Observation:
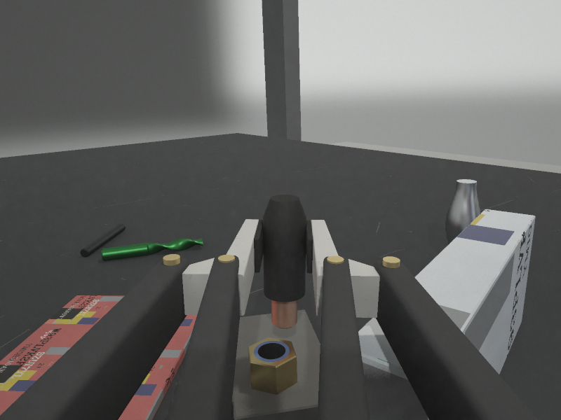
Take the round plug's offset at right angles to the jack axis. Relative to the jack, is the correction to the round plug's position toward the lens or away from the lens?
Toward the lens
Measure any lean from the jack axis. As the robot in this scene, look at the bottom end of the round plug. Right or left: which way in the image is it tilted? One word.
left
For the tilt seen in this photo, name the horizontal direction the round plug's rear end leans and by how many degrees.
Right, 2°
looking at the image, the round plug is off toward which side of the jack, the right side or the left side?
the right side
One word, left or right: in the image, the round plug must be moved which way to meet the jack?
left
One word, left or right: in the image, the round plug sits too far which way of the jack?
right
